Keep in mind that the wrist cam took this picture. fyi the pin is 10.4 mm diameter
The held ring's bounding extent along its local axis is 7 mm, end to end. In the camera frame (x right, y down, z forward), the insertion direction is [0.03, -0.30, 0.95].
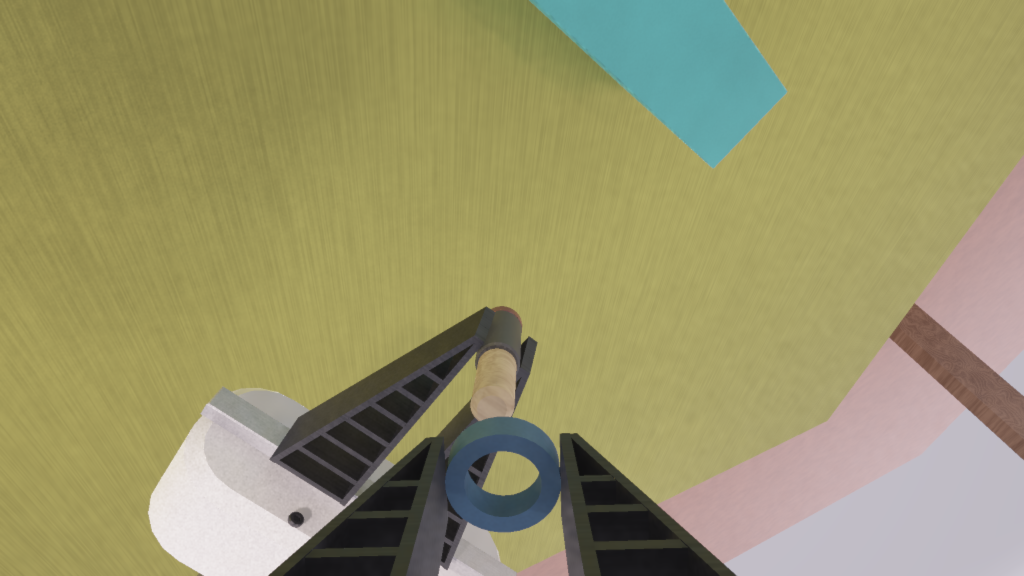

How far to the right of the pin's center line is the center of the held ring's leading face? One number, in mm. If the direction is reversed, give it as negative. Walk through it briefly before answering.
Leading end at [503, 464], pin at [492, 409]
Gap along the axis ≈ 28.6 mm
Pushed straight on, it lands at [508, 397]
Its miss has a component of 15.5 px to the right
Scale that way ≈ 4.27 px/mm
Offset = 15.5 / 4.27 = 3.6 mm
=> 3.6
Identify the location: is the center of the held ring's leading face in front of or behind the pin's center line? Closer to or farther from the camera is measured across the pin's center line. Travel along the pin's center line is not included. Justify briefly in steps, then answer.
Leading end at [503, 464], pin at [492, 409]
Gap along the axis ≈ 28.6 mm
Pushed straight on, it lands at [508, 397]
Its miss has a component of 12.8 px toward the viewer
Scale that way ≈ 3.86 px/mm
Offset = 12.8 / 3.86 = 3.3 mm
=> in front
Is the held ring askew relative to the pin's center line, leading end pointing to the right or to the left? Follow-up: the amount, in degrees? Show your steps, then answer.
Leading end at [503, 464]
10 mm back along its center line: [502, 496]
If it were straight, that would be at [501, 494]
The difference has a component of 1.2 px to the right
At about 5.54 px/mm, that's 1.2 / 5.54 = 0.2 mm
Its back end leans asin(0.2 / 10) = 1° that way, so its leading end points to the left
=> 1 degree left
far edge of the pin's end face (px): [490, 422]
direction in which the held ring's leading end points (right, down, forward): [0.01, -0.34, 0.94]
